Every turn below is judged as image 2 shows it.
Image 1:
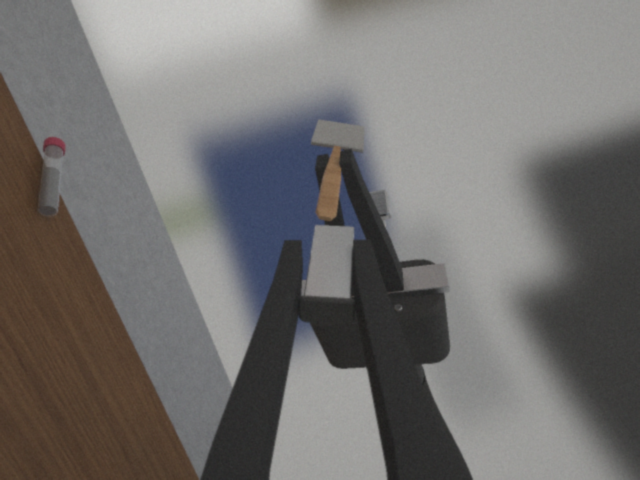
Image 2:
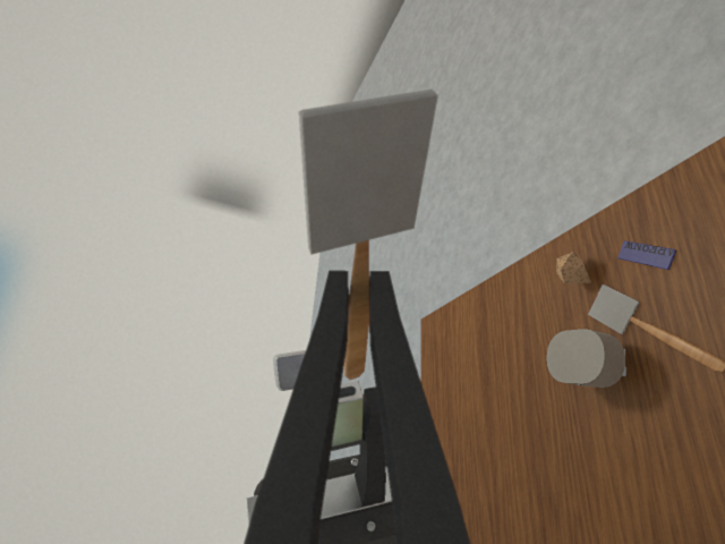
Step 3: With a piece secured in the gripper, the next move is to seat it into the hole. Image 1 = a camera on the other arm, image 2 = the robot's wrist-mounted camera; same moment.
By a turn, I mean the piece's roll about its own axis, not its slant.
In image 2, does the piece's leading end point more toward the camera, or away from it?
away

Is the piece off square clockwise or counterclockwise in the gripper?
counterclockwise
